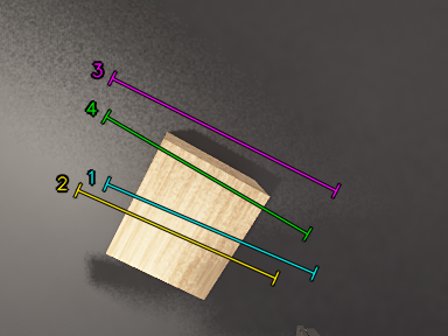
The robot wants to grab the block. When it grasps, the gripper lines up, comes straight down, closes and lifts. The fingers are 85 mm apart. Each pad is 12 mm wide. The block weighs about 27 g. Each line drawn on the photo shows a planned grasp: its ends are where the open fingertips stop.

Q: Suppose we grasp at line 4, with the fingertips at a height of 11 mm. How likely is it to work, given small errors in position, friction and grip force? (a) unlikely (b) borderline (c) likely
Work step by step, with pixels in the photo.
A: Open fingertips: (106, 116) and (307, 234)
Way in: clear.
The fingers overlap it by 16 mm from their tips.
Width at the pads: 38 mm
Once gripped, the pads press on it head-on.
Weight: about 27 g
Center of mass: (185, 214), 18 mm horizontally from the middle of where it's gripped
The pads can hold that.
Answer: c
